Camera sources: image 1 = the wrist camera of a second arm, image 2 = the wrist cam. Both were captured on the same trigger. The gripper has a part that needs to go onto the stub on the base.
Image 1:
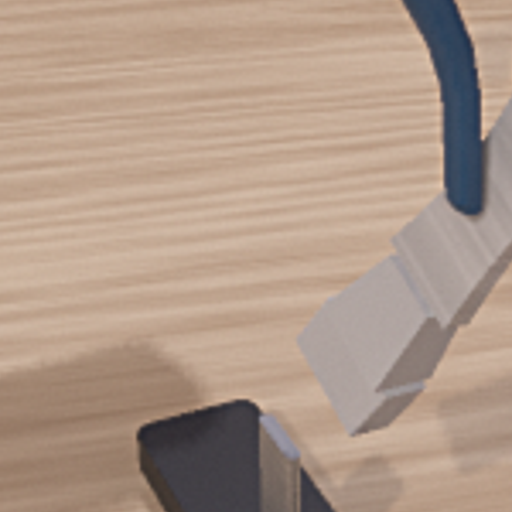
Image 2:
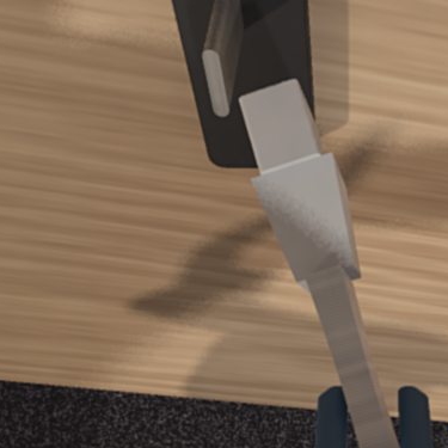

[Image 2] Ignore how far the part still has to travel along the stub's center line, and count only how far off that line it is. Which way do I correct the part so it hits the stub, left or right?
left
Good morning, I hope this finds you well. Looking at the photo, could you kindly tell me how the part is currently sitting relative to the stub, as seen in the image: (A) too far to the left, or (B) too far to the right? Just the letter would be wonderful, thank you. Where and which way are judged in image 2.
B
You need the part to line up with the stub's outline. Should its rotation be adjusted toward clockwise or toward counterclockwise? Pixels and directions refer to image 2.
It should be adjusted toward clockwise.
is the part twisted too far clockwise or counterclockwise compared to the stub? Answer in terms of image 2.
counterclockwise
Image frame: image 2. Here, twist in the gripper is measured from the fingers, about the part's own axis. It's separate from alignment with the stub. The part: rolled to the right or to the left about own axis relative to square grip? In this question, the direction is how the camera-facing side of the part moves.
left
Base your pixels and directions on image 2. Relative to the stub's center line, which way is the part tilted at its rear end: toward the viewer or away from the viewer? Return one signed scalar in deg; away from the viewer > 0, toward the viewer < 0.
22
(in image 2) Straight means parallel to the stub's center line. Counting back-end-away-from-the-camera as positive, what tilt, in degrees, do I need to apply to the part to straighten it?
-22 degrees
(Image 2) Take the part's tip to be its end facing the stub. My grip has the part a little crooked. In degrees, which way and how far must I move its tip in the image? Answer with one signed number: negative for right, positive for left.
-23°
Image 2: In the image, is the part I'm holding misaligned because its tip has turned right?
No
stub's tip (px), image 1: x=279, y=436
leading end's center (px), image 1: x=341, y=383
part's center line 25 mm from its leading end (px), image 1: x=413, y=300
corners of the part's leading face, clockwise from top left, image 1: x=293, y=339, x=335, y=331, x=390, y=427, x=349, y=438
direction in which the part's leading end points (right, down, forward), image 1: [-0.47, 0.51, 0.72]
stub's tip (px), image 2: x=216, y=84
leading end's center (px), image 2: x=280, y=113
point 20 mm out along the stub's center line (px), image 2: x=200, y=162
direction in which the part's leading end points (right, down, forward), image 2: [-0.29, -0.95, 0.16]
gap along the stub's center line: 7.8 mm
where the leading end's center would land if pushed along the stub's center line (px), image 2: x=283, y=85
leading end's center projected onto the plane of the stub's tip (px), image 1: x=341, y=419
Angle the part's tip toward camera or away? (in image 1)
toward
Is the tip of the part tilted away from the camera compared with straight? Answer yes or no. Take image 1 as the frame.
yes
